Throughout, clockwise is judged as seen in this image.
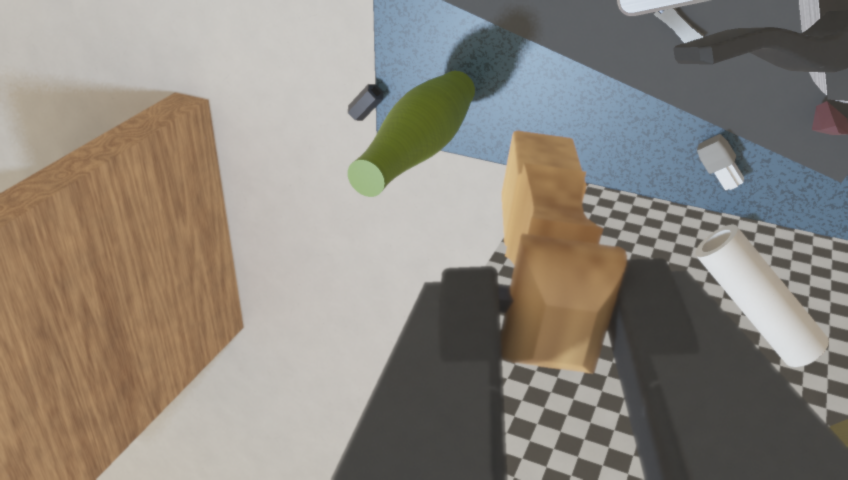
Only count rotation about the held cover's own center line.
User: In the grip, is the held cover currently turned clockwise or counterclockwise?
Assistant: clockwise
